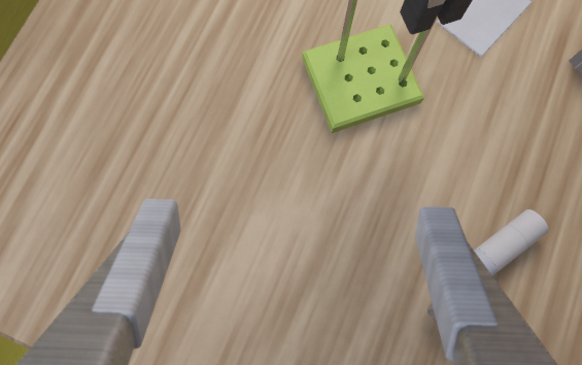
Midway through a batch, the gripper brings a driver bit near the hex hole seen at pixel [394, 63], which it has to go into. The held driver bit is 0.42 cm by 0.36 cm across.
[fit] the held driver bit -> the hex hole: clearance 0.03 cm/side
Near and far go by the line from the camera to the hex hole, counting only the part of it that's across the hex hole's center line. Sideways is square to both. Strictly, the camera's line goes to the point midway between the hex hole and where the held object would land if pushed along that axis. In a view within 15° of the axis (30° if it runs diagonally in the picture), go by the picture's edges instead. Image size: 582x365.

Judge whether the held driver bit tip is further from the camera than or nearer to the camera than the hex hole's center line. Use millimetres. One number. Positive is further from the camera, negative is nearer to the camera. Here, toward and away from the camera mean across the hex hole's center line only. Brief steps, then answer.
Tip at (401, 79), hex hole at (394, 63)
Gap along the axis ≈ 0.2 mm
Pushed straight in, it lands at (401, 79)
Its miss has a component of 11.9 px nearer to the camera
Scale that way ≈ 1.73 px/mm
Offset = 11.9 / 1.73 = 6.9 mm
Answer: -6.9
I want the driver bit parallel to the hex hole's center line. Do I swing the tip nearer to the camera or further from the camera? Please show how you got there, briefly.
Tip at (401, 79)
50 mm back along its center line: (423, 34)
If it were straight, that would be at (426, 30)
The difference has a component of 4.8 px nearer to the camera
At about 2.06 px/mm, that's 4.8 / 2.06 = 2.3 mm
Its top leans asin(2.3 / 50) = 3° that way, so its tip points further from the camera
Answer: Nearer
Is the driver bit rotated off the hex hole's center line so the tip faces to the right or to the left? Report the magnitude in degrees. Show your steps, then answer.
Tip at (401, 79)
50 mm back along its center line: (423, 34)
If it were straight, that would be at (426, 30)
The difference has a component of 1.0 px to the left
At about 2.34 px/mm, that's 1.0 / 2.34 = 0.4 mm
Its top leans asin(0.4 / 50) = 0° that way
Answer: 0 degrees
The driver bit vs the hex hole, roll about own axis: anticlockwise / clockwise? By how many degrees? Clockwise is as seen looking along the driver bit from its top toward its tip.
Hard to tell from this view: somewhere between 10 degrees clockwise and 24 degrees anticlockwise. I'd look again from closer, or from another side.
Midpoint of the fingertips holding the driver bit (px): (430, 15)
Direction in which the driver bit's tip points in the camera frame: [0.02, 0.23, 0.97]
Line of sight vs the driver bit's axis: 25 degrees
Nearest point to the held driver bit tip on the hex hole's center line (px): (394, 62)
